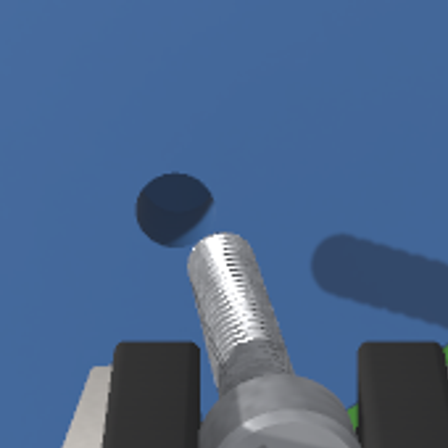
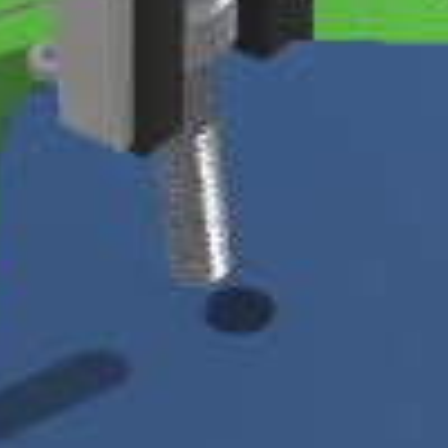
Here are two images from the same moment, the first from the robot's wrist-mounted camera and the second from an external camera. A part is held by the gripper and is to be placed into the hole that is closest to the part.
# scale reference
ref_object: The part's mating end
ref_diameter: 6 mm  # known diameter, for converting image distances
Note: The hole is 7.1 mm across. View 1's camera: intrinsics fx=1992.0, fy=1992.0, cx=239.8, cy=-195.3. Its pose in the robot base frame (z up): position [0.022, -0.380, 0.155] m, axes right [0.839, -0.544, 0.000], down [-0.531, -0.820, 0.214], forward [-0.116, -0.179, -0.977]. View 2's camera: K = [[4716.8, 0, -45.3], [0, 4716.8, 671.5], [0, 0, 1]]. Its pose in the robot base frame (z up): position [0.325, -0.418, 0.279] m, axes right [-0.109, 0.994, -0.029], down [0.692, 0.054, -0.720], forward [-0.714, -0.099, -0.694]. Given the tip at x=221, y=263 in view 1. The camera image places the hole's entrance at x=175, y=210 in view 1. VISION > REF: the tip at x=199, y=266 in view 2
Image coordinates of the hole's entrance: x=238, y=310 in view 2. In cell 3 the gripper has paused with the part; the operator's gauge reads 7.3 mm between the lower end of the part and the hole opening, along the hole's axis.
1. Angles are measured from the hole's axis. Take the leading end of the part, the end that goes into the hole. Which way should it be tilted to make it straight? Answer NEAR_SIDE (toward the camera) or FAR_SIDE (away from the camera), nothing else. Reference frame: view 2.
NEAR_SIDE
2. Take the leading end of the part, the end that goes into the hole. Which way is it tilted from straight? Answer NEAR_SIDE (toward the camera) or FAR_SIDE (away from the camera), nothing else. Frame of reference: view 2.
FAR_SIDE
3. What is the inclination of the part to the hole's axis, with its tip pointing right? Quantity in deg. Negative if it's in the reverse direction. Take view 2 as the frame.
5
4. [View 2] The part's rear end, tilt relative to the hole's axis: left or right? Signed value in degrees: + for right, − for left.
-5
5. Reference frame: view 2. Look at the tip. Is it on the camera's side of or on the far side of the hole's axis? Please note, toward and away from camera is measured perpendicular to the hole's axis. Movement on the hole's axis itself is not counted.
camera's side
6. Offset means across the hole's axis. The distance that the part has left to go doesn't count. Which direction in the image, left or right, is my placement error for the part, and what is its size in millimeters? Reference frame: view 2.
Left, 3.7 mm
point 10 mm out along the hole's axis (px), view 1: x=171, y=259
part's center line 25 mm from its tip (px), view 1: x=264, y=411
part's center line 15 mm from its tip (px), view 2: x=187, y=151
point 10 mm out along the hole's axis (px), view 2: x=239, y=228
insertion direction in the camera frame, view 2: [0.03, 0.72, 0.69]
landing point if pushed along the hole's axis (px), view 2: x=199, y=326
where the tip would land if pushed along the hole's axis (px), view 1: x=221, y=227
